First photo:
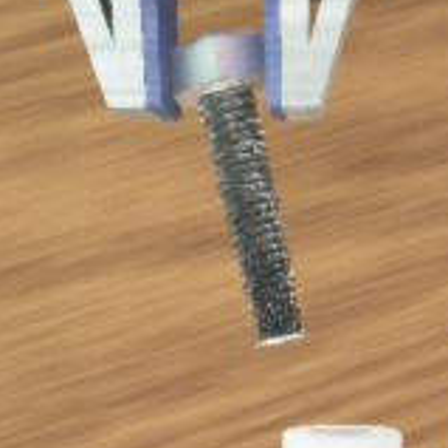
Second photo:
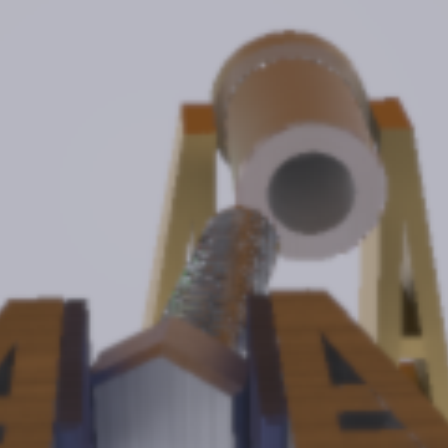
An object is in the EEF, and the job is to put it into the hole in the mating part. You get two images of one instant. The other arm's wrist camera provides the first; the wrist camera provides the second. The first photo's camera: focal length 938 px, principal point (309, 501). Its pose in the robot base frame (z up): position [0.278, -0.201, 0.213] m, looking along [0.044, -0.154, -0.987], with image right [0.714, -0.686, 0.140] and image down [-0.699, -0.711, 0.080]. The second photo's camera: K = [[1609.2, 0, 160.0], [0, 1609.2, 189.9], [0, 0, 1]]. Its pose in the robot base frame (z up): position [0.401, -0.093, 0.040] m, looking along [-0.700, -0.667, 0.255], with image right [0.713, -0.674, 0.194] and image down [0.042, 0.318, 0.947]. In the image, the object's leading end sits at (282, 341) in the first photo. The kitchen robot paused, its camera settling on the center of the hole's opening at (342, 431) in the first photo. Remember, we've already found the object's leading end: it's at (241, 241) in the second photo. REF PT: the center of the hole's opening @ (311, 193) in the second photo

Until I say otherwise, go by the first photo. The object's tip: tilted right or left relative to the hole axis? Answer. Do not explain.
right
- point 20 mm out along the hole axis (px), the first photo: (342, 279)
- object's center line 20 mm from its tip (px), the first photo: (247, 189)
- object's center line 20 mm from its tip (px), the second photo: (204, 329)
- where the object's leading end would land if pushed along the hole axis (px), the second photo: (235, 197)
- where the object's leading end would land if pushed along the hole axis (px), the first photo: (283, 431)
